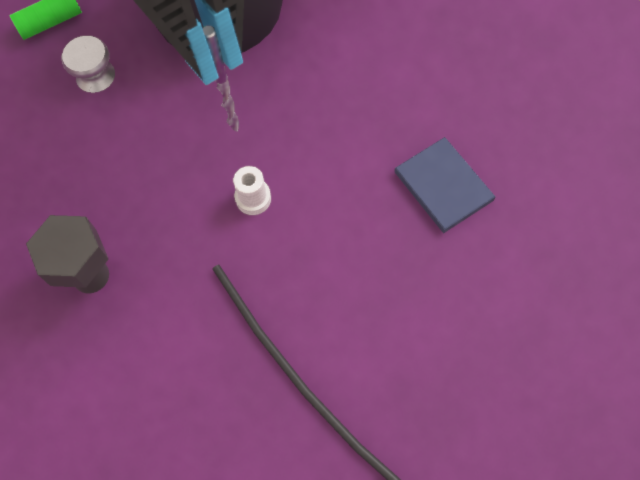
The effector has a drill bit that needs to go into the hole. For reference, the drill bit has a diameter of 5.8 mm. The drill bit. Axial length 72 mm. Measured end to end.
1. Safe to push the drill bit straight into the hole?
Yes. It's lined up and straight, so guide it straight in.
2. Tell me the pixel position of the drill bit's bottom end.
(234, 127)
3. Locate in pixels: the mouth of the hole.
(248, 179)
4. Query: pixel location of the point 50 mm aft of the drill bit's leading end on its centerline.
(217, 64)
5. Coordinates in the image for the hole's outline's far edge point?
(246, 172)
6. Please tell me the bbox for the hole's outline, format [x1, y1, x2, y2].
[240, 172, 255, 185]
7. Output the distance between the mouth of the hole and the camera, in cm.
41.5 cm
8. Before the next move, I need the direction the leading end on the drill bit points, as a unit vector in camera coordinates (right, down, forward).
[0.04, 0.38, 0.92]
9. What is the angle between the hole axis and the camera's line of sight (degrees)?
28°
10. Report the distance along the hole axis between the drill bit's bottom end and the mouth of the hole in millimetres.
55 mm
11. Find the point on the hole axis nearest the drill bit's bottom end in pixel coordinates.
(234, 127)
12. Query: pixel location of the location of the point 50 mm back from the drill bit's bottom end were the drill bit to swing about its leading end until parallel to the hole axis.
(217, 64)
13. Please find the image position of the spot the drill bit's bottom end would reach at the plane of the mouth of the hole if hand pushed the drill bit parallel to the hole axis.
(248, 179)
